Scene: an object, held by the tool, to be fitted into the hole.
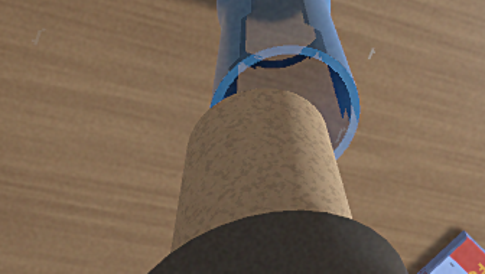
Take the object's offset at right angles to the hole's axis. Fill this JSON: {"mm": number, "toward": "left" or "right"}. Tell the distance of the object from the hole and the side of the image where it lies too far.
{"mm": 4.0, "toward": "left"}
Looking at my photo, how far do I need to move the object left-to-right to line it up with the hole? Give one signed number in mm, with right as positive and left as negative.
+4.0 mm
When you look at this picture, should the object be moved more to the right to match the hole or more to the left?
right
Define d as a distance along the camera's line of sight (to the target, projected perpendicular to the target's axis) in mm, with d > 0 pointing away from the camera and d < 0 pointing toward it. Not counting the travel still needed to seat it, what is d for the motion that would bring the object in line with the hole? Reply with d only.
2.2
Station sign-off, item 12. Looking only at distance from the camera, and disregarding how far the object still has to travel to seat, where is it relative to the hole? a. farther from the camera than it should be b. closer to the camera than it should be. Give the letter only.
b
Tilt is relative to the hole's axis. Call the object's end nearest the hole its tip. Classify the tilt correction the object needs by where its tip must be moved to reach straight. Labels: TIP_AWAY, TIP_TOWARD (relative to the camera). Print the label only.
TIP_AWAY
